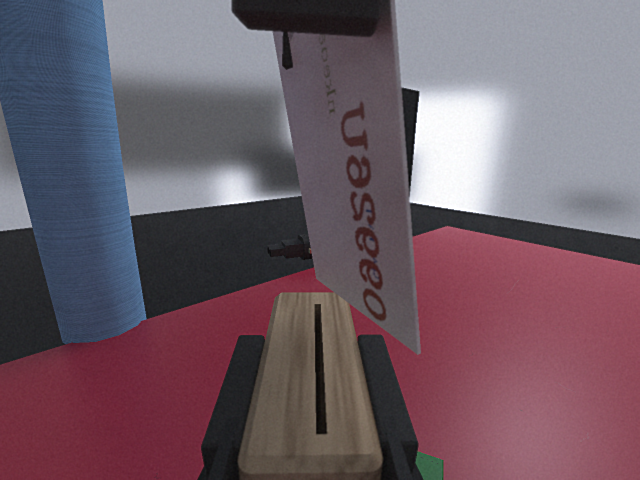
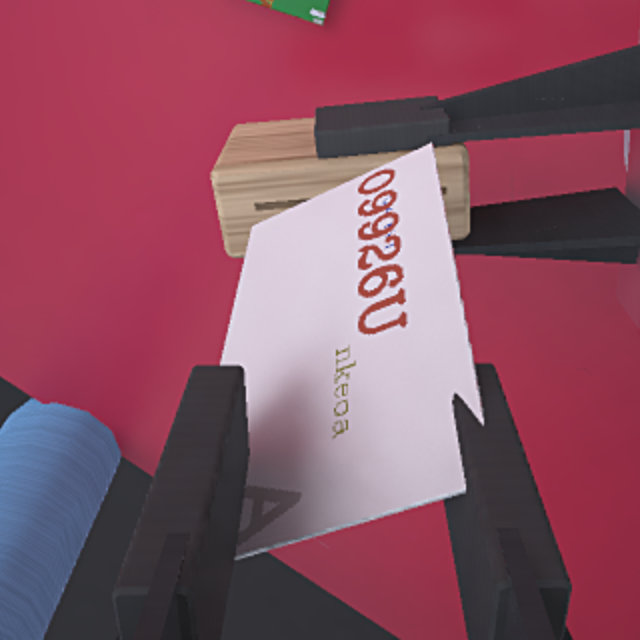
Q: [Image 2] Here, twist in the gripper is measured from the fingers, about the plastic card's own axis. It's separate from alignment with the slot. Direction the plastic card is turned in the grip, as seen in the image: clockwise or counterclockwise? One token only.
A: counterclockwise
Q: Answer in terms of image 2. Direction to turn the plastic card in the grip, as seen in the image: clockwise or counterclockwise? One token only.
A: clockwise
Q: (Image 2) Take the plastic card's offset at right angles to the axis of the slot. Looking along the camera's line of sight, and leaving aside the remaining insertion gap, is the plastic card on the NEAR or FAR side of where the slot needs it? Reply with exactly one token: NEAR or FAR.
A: NEAR
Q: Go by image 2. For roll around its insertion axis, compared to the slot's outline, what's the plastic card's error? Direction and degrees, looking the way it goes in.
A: Counterclockwise 24°
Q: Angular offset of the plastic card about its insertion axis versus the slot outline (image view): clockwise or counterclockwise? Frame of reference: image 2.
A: counterclockwise
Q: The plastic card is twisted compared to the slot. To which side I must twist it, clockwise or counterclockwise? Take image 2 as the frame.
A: Clockwise
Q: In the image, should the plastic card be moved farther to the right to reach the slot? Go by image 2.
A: Yes
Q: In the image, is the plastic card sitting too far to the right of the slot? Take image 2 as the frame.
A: No
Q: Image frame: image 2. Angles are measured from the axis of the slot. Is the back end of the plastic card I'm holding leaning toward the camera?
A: No.
